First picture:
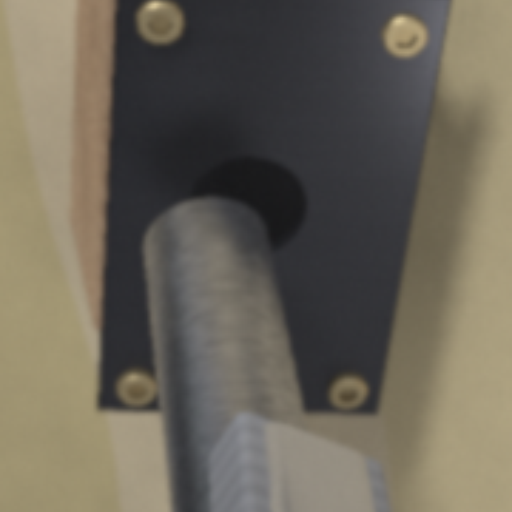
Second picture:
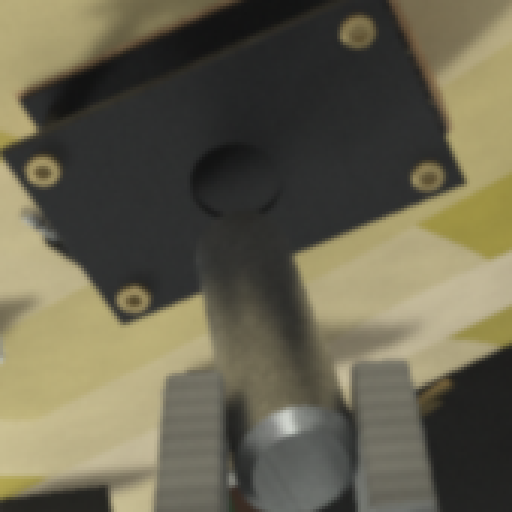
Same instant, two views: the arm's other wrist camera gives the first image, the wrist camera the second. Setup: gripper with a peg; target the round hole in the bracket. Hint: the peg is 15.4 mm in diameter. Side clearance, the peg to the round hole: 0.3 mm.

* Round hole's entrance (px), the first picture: (247, 208)
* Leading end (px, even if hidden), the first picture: (204, 232)
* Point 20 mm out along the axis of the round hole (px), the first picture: (259, 299)
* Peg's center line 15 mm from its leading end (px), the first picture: (218, 322)
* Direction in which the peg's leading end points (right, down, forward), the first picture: [-0.17, -0.64, 0.75]
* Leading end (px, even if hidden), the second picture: (241, 247)
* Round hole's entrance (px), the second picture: (236, 182)
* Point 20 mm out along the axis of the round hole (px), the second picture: (235, 253)
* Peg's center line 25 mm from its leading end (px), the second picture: (262, 327)
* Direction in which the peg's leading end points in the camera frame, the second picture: [-0.21, -0.32, 0.92]
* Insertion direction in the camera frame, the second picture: [-0.09, -0.46, 0.88]
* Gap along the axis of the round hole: 9.4 mm
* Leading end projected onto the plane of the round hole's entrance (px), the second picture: (241, 215)
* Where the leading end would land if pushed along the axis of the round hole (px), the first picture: (201, 192)

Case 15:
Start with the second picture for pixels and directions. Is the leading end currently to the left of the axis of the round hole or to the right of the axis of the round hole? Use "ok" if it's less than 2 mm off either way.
ok

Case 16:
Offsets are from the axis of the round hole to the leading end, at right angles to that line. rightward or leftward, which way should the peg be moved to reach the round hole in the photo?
leftward

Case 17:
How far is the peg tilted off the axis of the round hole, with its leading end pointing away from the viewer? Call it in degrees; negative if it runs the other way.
+8.6

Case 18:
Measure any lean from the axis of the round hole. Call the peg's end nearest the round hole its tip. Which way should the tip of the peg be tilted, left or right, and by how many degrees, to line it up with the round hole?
Right, 6.9 degrees

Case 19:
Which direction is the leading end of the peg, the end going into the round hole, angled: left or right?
left

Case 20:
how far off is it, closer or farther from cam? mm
farther, 6.6 mm

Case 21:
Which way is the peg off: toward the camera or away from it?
Away from the camera, 6.6 mm.

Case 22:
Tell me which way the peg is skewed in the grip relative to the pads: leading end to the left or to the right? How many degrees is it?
7.3 deg left

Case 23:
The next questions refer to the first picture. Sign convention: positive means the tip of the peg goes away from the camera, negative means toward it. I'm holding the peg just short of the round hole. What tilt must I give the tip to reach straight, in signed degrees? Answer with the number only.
10.6

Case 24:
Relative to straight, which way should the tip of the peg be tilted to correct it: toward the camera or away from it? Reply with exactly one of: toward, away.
away
